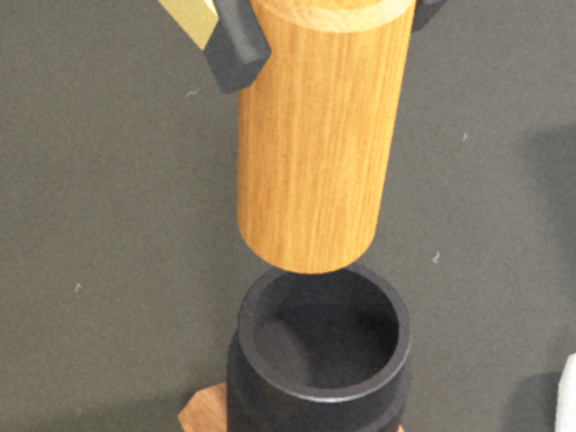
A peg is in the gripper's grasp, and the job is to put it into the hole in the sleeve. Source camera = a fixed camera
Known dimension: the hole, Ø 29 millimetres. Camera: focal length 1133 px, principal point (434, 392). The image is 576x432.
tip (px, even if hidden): (306, 224)
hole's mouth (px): (325, 325)
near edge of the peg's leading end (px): (300, 270)
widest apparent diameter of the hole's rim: 149 px
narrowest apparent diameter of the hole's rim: 122 px
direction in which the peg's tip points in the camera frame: [-0.16, 0.51, 0.85]
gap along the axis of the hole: 18.3 mm
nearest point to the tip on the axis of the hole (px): (333, 268)
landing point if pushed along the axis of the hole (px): (300, 282)
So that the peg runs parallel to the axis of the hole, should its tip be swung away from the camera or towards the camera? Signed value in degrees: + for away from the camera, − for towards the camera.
0
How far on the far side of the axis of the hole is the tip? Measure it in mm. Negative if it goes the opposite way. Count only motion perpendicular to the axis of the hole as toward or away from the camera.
9.4
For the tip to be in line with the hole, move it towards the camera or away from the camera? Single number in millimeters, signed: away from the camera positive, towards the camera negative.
-9.4
